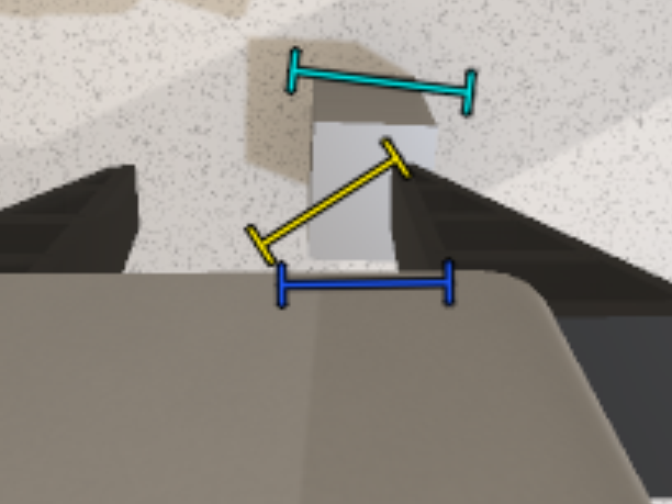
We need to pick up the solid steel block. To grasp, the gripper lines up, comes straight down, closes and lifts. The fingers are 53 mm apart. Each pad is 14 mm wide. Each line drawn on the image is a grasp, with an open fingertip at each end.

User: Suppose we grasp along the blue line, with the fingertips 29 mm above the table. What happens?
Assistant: The fingers miss it, and close on air.
